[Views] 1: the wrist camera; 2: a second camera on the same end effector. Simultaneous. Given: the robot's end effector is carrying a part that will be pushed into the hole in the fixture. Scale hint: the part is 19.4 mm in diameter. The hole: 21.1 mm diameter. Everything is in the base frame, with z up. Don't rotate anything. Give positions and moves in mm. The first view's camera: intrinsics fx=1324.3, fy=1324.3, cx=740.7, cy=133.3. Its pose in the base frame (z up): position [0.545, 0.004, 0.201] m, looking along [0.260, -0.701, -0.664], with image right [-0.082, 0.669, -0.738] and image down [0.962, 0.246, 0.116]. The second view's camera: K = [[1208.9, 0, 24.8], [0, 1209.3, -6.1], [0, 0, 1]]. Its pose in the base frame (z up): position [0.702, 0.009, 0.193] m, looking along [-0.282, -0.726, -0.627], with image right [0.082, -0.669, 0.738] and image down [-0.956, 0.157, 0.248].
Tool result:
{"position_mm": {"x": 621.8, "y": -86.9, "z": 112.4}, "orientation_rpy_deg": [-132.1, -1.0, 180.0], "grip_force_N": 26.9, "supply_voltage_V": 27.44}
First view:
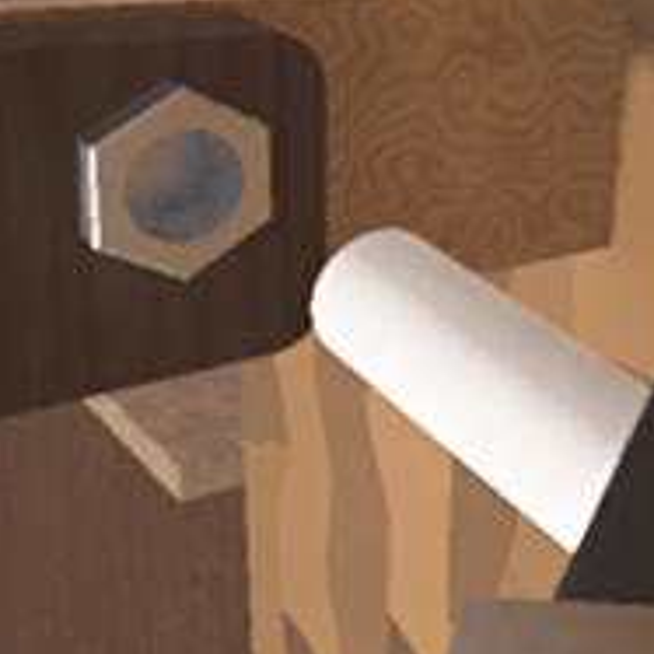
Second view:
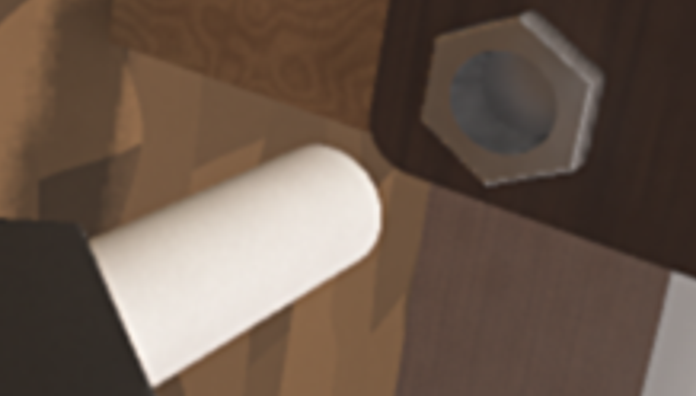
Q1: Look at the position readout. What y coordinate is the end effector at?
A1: -86.9 mm
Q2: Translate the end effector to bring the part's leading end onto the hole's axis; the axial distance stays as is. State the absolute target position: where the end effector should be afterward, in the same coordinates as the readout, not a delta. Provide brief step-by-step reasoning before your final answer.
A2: Now at {"x": 621.8, "y": -86.9, "z": 112.4}
Move by {"x": 2.6, "y": 0.0, "z": 2.5}
x: 621.8 + 2.6 = 624.4
y: -86.9 + 0.0 = -86.9
z: 112.4 + 2.5 = 114.9
Final answer: {"x": 624.4, "y": -86.9, "z": 114.9}
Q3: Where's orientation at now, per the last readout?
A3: [-132.1, -1.0, 180.0]
